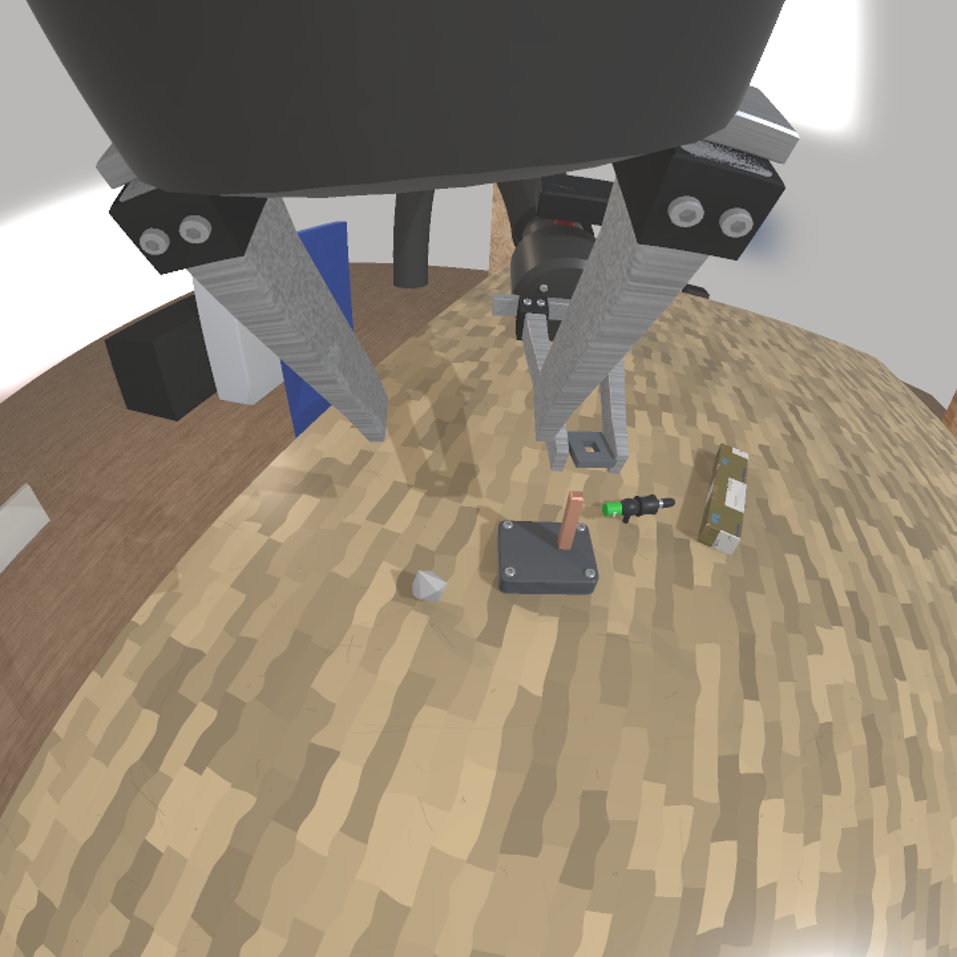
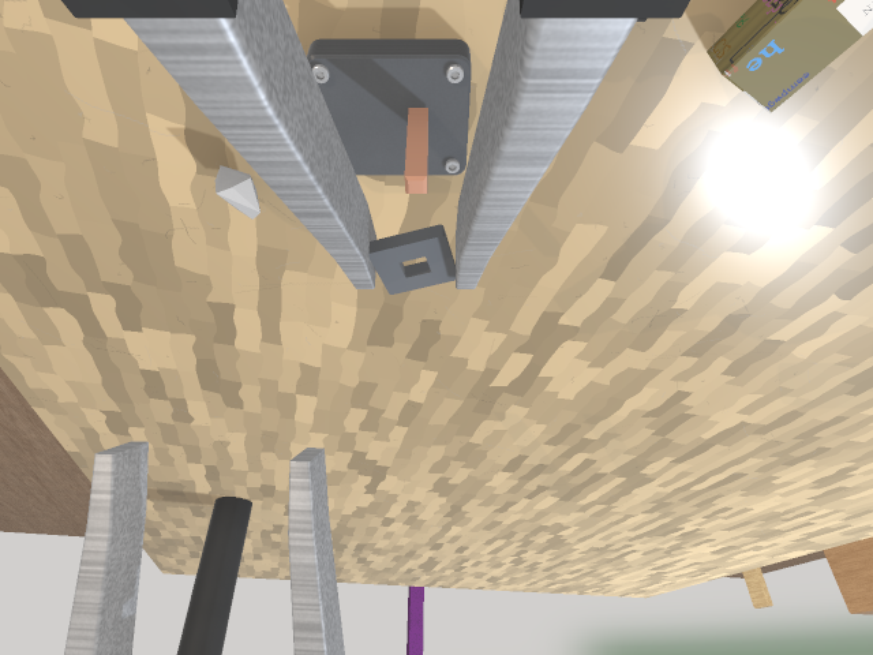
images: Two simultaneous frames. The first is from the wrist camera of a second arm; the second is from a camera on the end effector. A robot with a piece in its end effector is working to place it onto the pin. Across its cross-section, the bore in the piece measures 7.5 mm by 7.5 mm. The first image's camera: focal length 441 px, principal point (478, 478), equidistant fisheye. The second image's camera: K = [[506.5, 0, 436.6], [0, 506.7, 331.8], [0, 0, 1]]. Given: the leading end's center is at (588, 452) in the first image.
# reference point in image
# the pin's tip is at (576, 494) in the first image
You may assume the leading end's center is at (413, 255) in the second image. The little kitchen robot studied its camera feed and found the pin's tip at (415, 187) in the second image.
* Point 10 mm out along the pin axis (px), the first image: (580, 479)
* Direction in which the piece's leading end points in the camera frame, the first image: [-0.17, 0.68, 0.71]
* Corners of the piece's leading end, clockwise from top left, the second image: (365, 241), (442, 222), (456, 268), (388, 283)
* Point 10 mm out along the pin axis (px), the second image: (415, 208)
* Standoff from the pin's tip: 28 mm
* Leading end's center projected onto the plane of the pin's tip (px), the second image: (416, 191)
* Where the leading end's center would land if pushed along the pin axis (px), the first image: (577, 496)
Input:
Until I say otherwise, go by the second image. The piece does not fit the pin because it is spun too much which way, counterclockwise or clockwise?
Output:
counterclockwise
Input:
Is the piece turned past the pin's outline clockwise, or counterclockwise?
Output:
counterclockwise
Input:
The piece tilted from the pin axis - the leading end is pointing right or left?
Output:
Left
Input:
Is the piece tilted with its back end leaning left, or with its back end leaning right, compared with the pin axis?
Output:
Right
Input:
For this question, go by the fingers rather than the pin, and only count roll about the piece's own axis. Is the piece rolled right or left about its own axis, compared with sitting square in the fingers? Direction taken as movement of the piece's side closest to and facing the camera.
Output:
Left
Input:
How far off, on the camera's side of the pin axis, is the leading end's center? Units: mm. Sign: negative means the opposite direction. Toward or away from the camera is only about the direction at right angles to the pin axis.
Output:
-2
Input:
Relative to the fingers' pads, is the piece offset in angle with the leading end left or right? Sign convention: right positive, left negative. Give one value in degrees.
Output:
-7.4
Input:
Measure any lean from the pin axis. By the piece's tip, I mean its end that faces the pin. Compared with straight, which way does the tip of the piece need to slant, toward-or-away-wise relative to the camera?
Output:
Away from the camera
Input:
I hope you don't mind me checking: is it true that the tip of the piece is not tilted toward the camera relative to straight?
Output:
No
